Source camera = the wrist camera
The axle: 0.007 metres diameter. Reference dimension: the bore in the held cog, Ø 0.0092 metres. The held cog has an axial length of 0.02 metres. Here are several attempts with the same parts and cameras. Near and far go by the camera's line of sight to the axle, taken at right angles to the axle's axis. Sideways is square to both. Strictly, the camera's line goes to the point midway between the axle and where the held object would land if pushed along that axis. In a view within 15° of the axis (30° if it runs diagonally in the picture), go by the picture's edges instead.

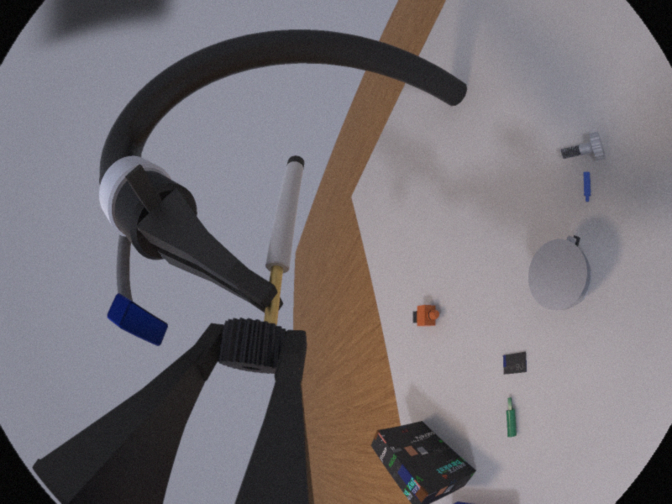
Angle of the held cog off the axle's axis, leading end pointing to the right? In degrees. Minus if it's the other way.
0

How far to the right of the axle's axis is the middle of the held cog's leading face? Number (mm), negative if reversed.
-7

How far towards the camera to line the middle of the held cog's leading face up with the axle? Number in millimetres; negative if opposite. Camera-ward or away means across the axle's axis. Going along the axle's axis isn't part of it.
-1
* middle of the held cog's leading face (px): (256, 329)
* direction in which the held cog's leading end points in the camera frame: [-0.02, -0.79, 0.62]

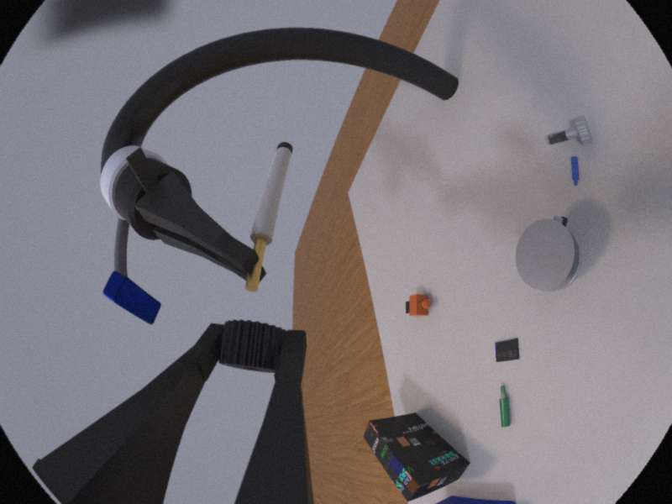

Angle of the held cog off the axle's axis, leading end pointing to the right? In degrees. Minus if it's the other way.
0

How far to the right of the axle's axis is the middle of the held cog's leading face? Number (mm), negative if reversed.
+6
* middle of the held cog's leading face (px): (256, 329)
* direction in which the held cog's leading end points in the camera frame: [0.00, -0.82, 0.58]

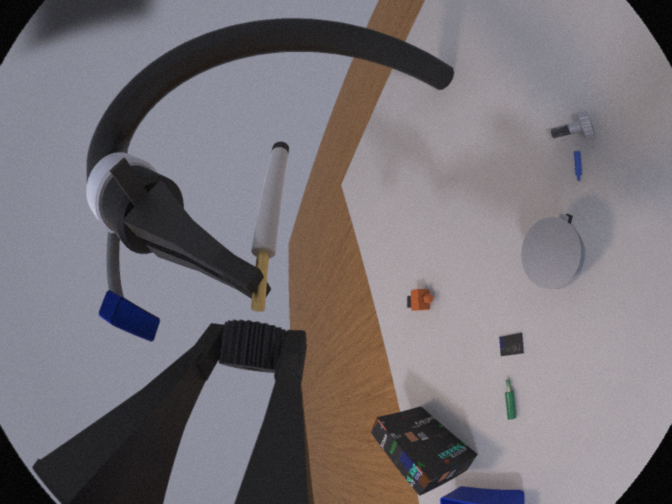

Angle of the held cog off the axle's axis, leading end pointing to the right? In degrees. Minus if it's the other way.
+4

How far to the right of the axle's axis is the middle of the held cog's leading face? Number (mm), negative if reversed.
0

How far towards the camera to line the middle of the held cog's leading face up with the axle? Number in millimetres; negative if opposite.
+2
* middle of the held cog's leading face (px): (256, 329)
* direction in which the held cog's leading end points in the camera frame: [0.00, -0.82, 0.58]

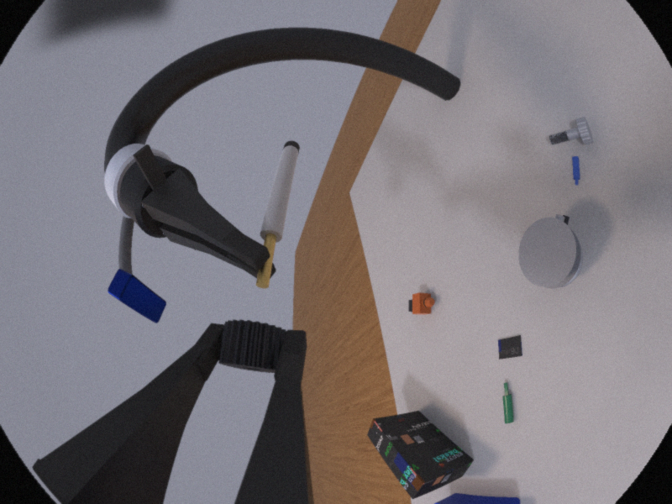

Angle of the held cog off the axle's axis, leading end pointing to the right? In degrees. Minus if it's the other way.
0

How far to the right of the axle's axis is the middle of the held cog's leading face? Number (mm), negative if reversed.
0

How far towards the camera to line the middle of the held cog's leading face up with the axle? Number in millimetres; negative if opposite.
0
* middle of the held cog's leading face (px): (256, 329)
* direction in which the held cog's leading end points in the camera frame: [0.00, -0.82, 0.58]

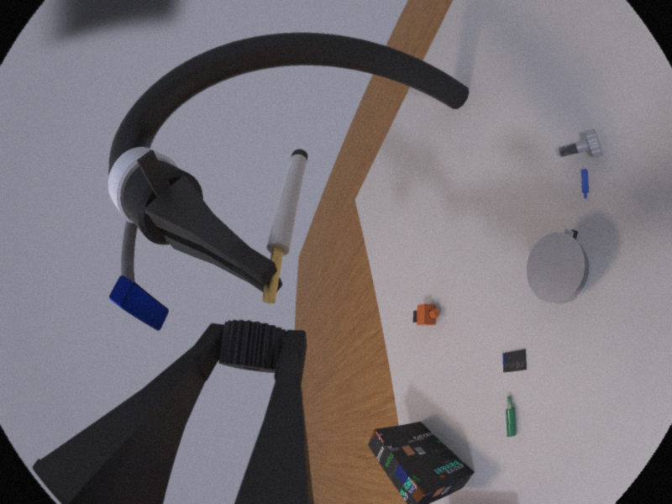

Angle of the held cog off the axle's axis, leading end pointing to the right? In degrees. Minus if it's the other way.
-2

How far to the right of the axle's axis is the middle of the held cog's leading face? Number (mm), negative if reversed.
-4
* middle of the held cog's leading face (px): (256, 329)
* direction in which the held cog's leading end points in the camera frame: [0.00, -0.82, 0.58]

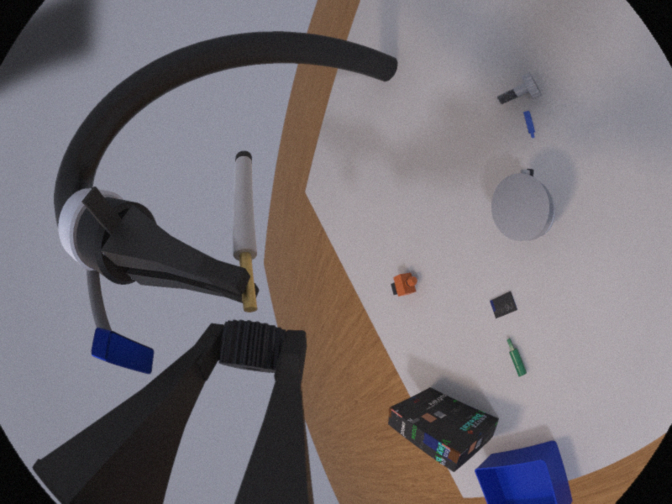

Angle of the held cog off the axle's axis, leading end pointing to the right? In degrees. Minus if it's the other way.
+15

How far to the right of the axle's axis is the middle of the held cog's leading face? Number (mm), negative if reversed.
+1

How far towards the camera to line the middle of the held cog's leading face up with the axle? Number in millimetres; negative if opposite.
+4
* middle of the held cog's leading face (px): (256, 329)
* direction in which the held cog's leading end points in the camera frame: [0.00, -0.82, 0.58]

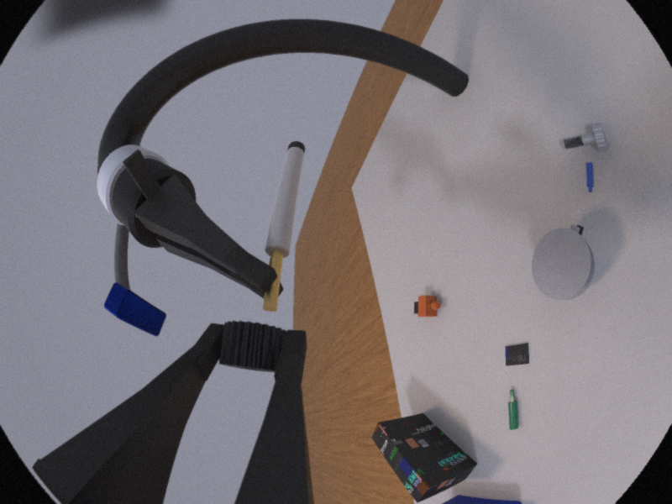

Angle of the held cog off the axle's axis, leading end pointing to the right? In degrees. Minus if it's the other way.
0

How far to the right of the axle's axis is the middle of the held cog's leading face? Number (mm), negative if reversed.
-6

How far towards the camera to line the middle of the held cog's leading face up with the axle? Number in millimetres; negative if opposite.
+5
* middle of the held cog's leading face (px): (256, 329)
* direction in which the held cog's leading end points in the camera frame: [0.00, -0.83, 0.55]

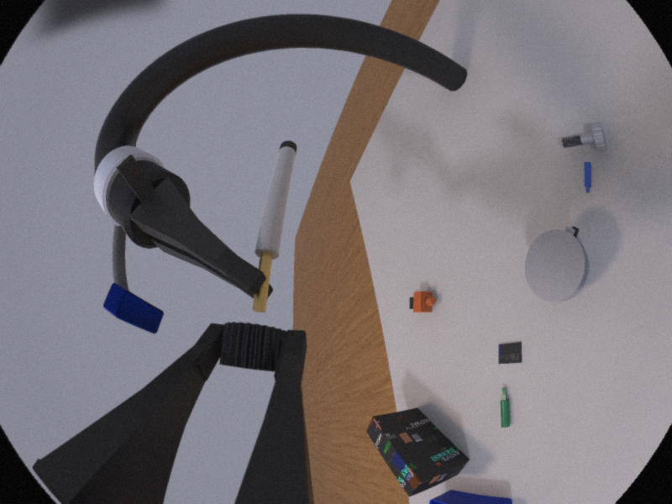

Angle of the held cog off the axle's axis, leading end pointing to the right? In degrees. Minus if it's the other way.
0

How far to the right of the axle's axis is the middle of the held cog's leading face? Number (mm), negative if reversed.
0

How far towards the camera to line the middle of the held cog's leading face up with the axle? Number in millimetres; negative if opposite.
-1
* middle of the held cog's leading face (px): (256, 329)
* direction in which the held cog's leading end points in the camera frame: [0.00, -0.85, 0.52]
